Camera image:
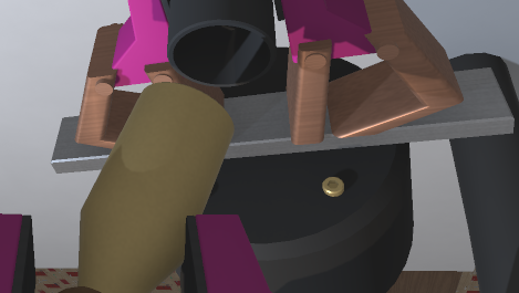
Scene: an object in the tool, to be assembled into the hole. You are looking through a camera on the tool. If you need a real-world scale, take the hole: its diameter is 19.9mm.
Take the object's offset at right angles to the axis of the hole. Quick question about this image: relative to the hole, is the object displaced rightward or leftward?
It's displaced leftward.
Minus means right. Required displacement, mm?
-6.5 mm
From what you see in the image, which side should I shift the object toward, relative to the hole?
The right
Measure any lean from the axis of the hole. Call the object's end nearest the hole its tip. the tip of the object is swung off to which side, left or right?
right
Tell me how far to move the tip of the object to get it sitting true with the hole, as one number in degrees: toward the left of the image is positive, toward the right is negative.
19°
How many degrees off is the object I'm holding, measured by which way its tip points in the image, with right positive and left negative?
19°
